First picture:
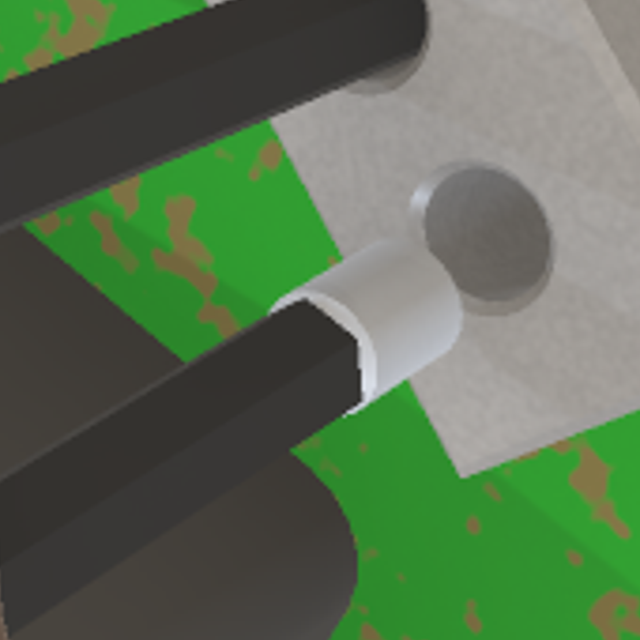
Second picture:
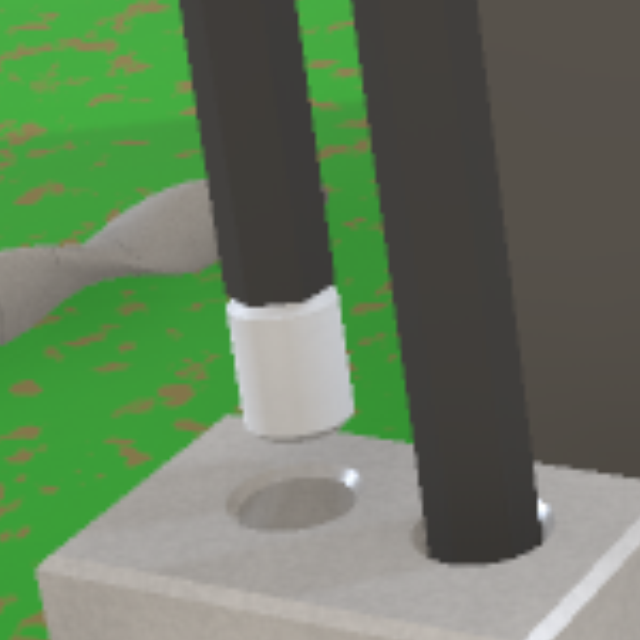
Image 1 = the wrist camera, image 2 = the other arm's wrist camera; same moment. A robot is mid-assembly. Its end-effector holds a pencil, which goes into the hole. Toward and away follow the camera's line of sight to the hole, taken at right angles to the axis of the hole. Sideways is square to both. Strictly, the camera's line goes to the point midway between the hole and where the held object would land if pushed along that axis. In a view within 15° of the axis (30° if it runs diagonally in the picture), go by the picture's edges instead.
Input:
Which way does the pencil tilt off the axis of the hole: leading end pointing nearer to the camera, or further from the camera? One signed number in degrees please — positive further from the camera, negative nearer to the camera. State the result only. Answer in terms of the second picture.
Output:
-5

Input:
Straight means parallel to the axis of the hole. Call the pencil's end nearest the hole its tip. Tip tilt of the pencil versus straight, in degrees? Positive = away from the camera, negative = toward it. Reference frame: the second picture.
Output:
-5°
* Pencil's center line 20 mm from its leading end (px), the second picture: [266, 191]
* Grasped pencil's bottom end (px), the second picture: [301, 426]

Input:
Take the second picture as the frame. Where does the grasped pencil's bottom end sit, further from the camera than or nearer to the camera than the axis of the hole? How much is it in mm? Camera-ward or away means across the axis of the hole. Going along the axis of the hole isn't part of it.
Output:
4 mm further

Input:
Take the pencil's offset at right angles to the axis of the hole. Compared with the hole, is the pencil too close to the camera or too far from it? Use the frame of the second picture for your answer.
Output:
Too far
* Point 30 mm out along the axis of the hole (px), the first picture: [223, 376]
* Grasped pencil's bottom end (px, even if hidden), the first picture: [413, 294]
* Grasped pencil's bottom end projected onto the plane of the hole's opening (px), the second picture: [308, 471]
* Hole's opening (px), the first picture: [479, 238]
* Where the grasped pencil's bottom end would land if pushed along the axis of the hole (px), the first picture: [444, 277]
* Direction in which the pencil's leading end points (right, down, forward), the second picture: [0.10, 0.94, 0.34]
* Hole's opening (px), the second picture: [295, 496]
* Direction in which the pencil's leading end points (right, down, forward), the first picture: [0.72, -0.35, 0.61]
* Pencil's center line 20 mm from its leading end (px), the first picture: [235, 407]

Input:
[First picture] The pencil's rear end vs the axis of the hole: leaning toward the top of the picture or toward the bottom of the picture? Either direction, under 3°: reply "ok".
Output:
ok

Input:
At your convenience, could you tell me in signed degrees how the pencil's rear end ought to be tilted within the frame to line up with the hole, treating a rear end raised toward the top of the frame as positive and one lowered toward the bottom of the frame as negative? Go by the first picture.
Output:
+2°

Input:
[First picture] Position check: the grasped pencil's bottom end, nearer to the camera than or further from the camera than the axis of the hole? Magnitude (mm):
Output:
4 mm further

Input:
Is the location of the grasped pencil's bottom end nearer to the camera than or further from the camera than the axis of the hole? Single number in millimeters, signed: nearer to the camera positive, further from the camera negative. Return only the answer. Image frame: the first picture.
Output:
-4
